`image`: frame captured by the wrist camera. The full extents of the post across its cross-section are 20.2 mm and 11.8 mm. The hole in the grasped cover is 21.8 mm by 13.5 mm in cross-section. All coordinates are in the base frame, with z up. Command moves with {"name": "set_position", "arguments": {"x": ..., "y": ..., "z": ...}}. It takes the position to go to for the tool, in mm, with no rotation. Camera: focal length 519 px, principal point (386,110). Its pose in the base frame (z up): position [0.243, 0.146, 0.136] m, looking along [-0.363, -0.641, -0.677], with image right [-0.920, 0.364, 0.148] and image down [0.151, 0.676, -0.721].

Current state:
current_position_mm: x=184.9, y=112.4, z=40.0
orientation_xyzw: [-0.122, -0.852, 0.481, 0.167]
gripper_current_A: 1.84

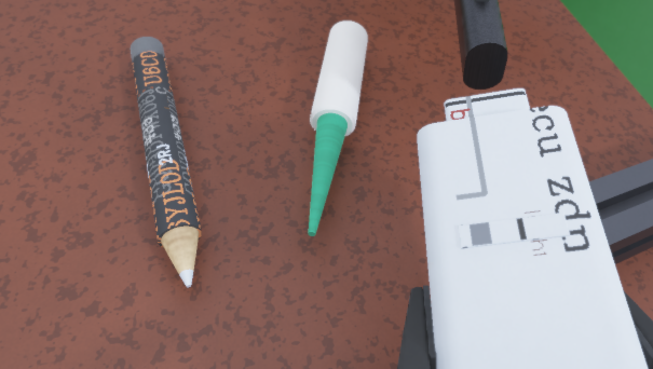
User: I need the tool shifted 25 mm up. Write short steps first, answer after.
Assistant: Now at x=184.9, y=112.4, z=40.0
Move by x=0.0, y=0.0, z=25.0
x: 184.9 + 0.0 = 184.9
y: 112.4 + 0.0 = 112.4
z: 40.0 + 25.0 = 65.0
Answer: {"name": "set_position", "arguments": {"x": 184.9, "y": 112.4, "z": 65.0}}
